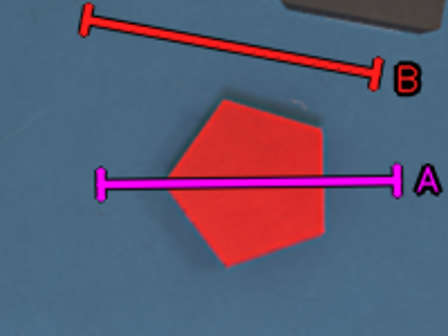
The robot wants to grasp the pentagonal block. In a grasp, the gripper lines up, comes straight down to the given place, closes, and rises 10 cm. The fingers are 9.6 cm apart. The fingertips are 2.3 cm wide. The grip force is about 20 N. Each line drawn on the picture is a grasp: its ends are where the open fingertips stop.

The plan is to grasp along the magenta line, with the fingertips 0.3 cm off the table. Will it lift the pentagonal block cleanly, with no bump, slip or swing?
Yes.
